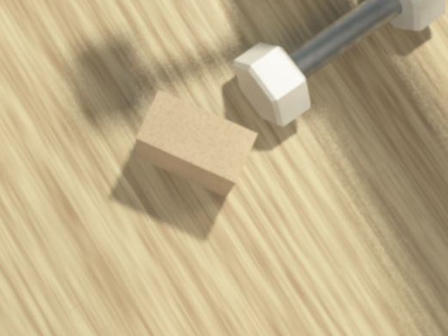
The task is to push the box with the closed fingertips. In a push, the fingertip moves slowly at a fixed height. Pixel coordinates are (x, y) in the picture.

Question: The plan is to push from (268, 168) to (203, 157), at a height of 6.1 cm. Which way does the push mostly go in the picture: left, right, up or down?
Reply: left

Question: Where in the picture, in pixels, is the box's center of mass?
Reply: (193, 145)

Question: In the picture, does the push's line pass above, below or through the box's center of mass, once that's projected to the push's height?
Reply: Below it

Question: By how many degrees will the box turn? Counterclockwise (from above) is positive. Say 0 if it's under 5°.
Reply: -13
